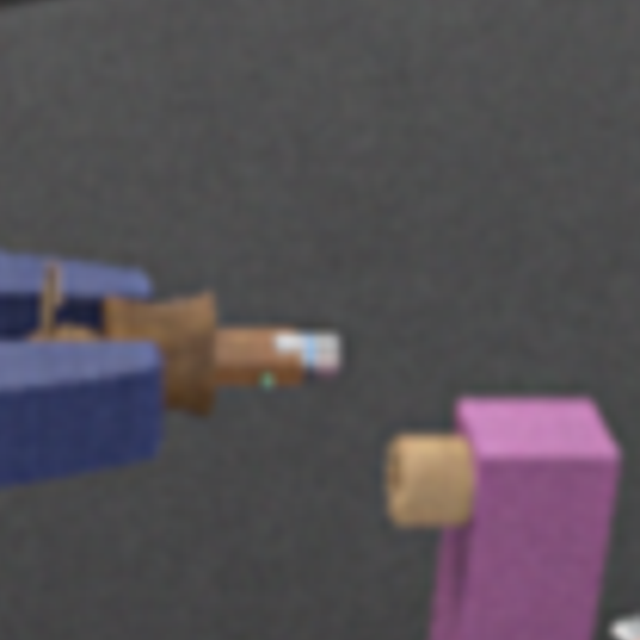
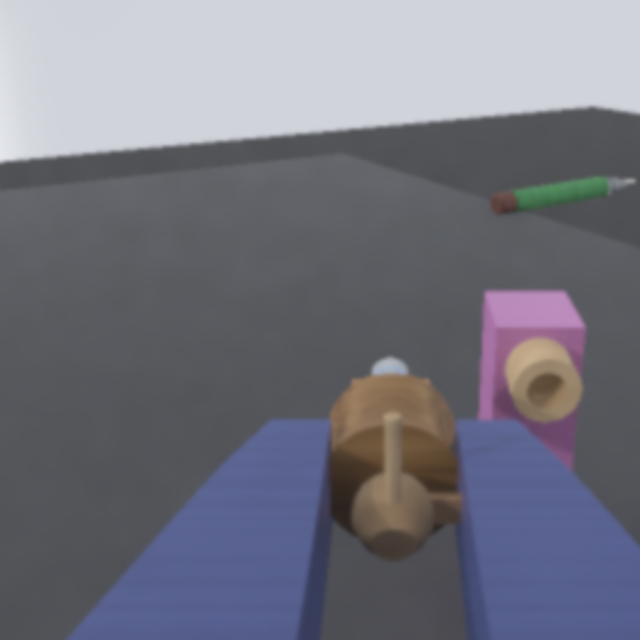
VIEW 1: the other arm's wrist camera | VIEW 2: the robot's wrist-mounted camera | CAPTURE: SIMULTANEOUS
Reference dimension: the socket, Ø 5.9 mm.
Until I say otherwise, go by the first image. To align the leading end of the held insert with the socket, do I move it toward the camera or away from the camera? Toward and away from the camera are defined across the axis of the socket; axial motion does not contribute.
toward

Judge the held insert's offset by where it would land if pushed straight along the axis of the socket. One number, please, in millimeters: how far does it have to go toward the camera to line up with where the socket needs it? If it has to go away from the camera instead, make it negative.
+18 mm

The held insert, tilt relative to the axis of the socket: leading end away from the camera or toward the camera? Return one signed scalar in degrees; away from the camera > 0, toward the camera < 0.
1

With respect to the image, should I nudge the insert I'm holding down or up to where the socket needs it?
down

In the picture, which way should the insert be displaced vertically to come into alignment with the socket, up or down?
Down

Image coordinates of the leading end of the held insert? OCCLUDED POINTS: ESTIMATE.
(336, 356)

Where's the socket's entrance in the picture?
(397, 480)

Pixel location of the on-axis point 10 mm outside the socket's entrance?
(313, 481)

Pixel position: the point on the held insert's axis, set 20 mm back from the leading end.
(178, 356)

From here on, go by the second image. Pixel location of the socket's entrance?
(547, 391)

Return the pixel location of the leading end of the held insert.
(390, 374)

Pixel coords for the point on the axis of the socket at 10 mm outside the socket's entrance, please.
(560, 423)

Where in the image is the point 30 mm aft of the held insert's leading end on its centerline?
(392, 492)

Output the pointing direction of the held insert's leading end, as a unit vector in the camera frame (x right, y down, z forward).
[-0.01, -0.39, 0.92]

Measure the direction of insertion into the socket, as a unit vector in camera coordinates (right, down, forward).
[-0.01, -0.39, 0.92]

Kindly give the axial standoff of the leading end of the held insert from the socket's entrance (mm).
4 mm

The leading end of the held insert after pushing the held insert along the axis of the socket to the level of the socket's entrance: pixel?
(390, 362)

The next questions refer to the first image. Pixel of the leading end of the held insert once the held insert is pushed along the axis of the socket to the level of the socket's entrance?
(368, 357)

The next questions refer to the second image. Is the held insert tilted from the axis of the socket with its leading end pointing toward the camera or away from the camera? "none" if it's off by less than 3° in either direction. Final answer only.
none
